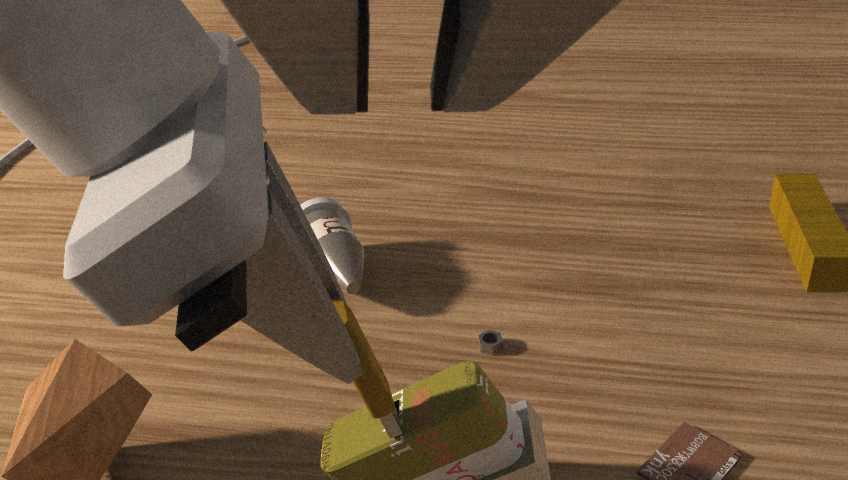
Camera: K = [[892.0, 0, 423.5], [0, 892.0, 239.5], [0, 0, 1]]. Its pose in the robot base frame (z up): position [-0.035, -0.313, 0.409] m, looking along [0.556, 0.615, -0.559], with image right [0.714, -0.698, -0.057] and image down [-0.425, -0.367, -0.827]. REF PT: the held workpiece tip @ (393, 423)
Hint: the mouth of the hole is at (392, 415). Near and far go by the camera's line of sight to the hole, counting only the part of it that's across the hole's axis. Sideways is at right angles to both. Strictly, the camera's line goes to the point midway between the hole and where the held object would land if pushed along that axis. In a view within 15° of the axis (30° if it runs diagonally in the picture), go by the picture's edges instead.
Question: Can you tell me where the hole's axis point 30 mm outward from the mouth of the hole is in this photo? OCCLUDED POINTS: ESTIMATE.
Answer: (341, 356)

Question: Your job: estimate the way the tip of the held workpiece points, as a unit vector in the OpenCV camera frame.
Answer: [0.32, 0.76, 0.57]

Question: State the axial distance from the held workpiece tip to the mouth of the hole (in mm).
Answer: 1 mm

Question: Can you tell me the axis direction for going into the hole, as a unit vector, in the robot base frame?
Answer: [0.34, -0.33, -0.88]

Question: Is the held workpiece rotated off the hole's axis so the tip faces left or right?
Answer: left

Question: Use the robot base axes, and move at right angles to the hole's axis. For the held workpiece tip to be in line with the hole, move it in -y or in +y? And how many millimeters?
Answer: +y, 4 mm

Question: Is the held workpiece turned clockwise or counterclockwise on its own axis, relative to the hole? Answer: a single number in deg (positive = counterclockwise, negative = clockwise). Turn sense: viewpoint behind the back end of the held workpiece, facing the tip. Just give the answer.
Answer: 12

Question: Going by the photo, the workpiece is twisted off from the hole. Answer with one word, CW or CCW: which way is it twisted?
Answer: CCW

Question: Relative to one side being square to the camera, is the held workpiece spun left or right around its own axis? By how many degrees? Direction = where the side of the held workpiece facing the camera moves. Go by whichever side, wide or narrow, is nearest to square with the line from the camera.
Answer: left, 9°

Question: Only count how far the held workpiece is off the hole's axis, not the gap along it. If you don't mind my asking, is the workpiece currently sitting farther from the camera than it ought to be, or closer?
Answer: closer

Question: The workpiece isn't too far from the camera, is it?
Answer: No, it isn't.

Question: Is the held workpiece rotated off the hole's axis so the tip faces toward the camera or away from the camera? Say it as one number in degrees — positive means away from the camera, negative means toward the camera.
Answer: 9

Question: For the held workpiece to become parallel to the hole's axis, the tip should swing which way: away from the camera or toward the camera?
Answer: toward
